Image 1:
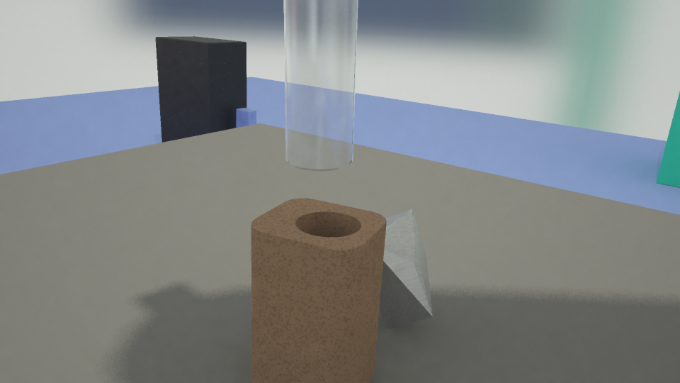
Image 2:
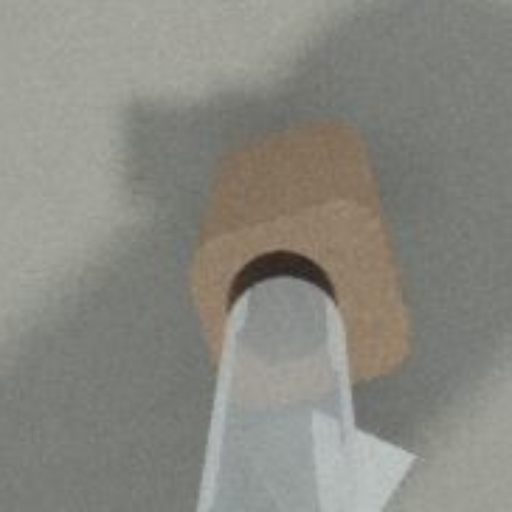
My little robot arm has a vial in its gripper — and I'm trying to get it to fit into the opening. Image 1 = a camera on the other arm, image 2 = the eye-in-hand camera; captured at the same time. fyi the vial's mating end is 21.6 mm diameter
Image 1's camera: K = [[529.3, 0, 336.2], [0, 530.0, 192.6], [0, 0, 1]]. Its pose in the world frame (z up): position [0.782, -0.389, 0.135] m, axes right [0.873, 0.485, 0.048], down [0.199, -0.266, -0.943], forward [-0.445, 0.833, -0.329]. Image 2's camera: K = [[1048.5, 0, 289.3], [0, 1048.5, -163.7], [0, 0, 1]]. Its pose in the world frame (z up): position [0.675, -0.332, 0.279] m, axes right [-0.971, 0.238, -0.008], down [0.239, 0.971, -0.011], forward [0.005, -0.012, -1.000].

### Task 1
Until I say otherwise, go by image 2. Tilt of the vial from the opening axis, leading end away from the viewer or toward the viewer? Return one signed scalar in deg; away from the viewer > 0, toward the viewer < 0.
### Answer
+2
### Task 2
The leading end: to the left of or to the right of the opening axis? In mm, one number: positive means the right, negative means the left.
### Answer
+0.8
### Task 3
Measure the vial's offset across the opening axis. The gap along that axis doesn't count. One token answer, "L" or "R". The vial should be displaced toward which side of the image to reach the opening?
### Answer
L
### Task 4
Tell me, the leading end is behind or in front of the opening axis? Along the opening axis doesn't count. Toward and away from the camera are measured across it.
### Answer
In front
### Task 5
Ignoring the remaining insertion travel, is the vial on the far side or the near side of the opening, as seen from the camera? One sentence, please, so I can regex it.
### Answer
It is on the near side.
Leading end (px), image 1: (319, 161)
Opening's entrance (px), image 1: (328, 223)
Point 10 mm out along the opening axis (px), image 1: (329, 196)
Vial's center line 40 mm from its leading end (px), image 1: (320, 32)
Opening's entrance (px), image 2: (281, 306)
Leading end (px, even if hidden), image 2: (284, 335)
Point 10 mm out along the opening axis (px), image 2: (280, 329)
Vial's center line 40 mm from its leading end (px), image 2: (282, 454)
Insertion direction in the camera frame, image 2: [0.01, 0.01, 1.00]
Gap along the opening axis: 22.6 mm
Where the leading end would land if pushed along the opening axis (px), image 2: (286, 283)
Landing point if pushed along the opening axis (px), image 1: (317, 226)
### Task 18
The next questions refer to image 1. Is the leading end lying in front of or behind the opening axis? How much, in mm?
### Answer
In front, 2.7 mm
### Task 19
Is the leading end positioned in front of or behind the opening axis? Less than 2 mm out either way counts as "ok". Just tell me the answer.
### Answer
In front
